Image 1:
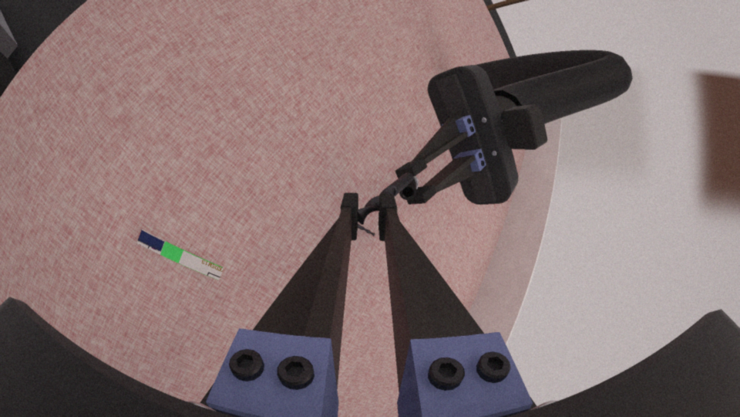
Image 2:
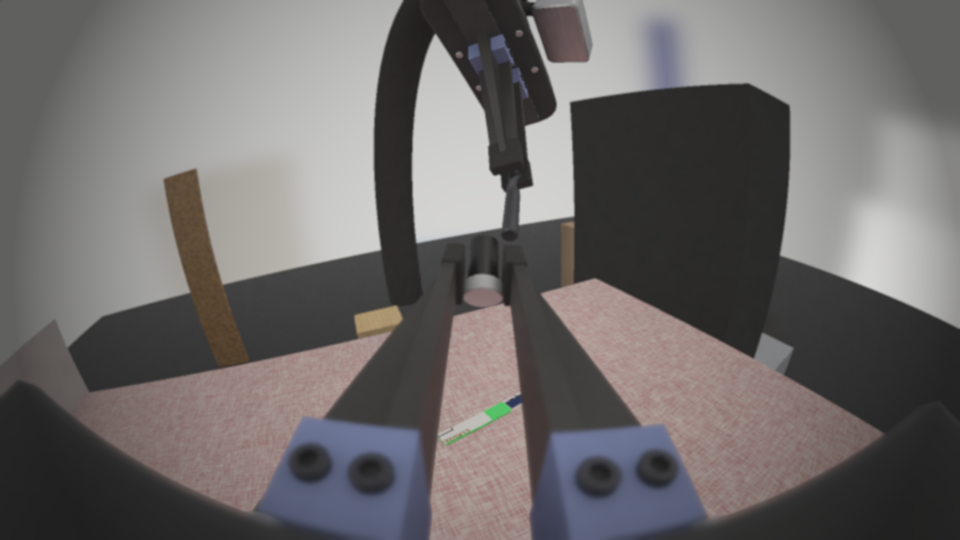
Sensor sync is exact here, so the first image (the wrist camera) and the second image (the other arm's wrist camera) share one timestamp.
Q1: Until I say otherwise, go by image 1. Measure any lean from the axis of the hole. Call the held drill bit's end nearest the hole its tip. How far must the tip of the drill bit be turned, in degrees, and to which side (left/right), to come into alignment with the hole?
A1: 15 degrees, left
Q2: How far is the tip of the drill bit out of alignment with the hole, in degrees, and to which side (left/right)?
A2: 15 degrees, right
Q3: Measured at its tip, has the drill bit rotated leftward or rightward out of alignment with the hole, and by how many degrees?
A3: Rightward, 15°
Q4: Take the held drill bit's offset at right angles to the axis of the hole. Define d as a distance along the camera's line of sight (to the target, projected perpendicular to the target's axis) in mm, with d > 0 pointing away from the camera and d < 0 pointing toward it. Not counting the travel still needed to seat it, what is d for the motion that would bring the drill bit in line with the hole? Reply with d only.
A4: 10.5
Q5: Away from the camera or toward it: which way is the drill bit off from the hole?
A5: toward
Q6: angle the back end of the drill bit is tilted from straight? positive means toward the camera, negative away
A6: -2°
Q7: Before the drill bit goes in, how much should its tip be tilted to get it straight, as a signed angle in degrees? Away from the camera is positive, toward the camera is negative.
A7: +2°
